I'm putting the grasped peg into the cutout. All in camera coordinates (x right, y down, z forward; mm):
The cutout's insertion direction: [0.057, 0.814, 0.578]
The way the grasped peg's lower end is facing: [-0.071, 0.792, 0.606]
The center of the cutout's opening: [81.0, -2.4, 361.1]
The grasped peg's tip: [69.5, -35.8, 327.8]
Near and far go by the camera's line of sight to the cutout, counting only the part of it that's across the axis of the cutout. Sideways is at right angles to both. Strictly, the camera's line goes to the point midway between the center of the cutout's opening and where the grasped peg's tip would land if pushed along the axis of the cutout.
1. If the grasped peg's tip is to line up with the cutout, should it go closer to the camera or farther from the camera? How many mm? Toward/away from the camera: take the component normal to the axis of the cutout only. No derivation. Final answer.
9.5 mm farther

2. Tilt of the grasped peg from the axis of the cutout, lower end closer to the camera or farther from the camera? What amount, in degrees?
0 deg

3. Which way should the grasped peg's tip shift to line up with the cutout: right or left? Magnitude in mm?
7.0 mm right

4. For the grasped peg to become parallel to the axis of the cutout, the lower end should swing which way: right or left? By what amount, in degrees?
8 deg right
